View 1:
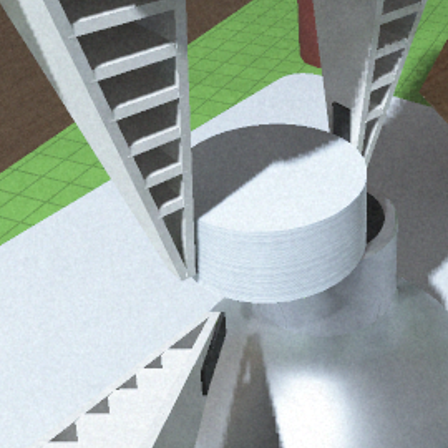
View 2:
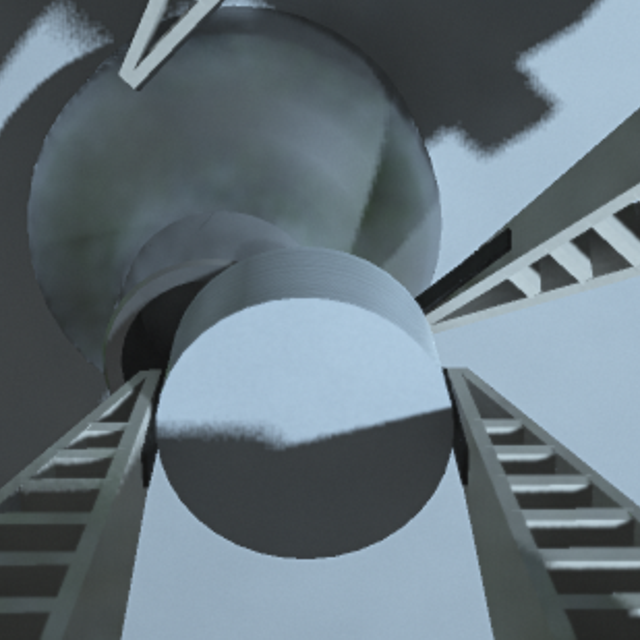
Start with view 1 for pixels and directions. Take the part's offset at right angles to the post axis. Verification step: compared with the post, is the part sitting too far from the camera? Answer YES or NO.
NO
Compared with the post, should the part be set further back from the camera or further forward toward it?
Further back
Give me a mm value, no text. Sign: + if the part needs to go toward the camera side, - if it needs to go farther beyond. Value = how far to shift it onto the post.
-8
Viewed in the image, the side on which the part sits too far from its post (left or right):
Left
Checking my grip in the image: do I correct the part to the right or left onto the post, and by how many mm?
Right, 11 mm
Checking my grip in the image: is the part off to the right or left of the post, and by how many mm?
Left, 11 mm
